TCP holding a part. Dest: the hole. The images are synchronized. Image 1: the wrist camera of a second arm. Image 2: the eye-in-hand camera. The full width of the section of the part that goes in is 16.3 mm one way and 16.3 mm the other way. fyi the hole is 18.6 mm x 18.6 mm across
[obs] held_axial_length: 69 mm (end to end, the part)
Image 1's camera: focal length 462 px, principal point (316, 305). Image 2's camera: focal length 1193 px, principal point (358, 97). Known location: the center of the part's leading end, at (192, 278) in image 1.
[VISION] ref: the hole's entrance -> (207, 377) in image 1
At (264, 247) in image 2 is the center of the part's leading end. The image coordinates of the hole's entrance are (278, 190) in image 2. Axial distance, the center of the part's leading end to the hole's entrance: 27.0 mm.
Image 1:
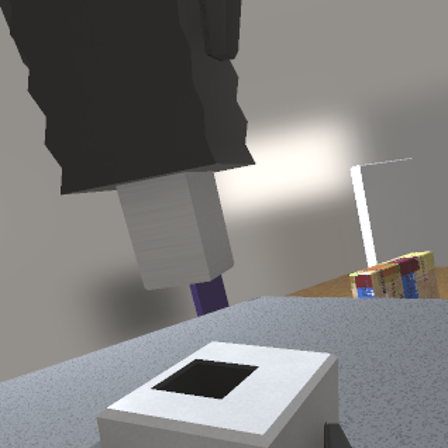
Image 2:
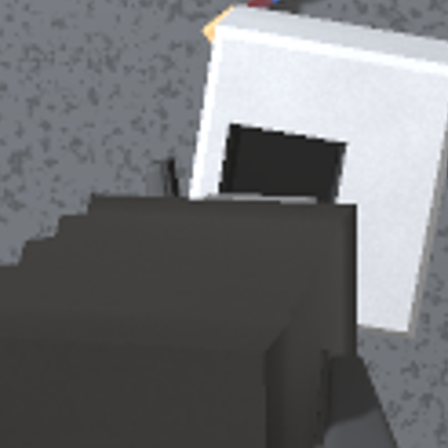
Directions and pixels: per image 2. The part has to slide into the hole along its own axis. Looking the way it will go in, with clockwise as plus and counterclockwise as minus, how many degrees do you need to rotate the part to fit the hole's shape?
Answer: +10°
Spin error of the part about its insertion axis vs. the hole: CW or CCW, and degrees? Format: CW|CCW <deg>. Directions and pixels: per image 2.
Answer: CCW 10
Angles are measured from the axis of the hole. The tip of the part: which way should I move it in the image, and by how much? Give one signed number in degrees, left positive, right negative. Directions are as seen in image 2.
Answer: 9°
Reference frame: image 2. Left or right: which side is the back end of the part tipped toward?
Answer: Left
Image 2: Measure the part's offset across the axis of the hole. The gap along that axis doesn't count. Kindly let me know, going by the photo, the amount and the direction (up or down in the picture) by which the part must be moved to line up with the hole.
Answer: Up, 2.0 mm
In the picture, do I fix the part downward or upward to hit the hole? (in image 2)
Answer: Fix it upward in the picture.
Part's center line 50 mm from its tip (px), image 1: (135, 53)
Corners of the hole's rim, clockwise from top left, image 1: (155, 387), (196, 360), (255, 367), (220, 397)
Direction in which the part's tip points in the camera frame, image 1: [0.18, 0.95, 0.26]
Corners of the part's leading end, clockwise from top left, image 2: (212, 195), (314, 199), (315, 299), (214, 294)
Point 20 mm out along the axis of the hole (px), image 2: (270, 221)
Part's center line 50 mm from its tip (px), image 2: (161, 386)
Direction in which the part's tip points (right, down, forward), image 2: [0.15, -0.18, 0.97]
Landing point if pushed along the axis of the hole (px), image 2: (275, 201)
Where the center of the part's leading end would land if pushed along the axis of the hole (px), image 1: (202, 380)
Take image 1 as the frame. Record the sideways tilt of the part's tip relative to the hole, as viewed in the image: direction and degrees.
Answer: Right, 8°
